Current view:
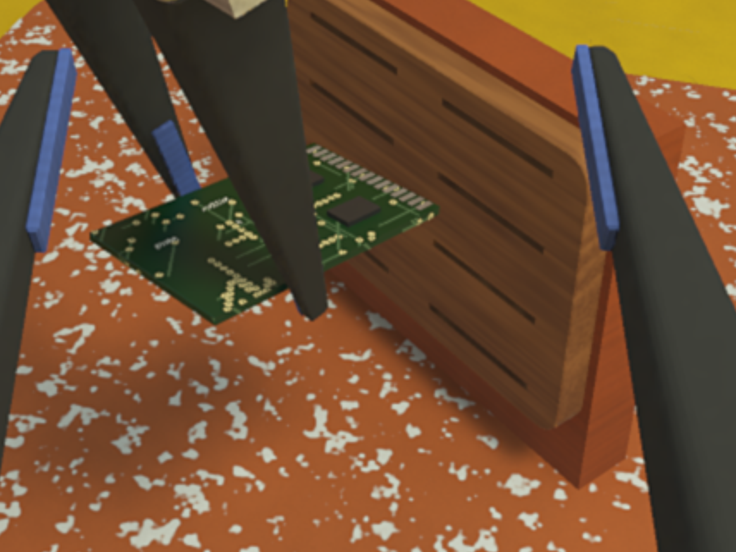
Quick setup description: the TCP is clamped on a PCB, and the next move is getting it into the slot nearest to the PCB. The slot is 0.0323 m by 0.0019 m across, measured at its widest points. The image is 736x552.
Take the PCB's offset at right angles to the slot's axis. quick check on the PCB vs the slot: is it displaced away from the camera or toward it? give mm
toward the camera, 2.1 mm

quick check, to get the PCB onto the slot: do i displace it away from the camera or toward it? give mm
away from the camera, 2.1 mm

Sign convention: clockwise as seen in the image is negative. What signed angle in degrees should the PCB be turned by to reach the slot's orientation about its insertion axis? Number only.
-4

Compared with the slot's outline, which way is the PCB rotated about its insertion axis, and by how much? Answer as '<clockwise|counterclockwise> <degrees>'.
counterclockwise 4

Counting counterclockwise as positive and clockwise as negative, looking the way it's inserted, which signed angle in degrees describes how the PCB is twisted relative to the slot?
4°

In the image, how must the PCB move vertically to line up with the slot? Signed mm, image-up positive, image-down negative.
-2.2 mm

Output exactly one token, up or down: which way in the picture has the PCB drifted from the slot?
up

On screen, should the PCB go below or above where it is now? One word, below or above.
below

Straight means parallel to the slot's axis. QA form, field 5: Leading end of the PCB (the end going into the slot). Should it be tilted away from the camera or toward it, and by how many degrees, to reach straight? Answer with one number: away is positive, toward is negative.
-11°

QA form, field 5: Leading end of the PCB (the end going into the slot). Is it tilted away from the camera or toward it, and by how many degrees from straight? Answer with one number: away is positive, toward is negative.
11°
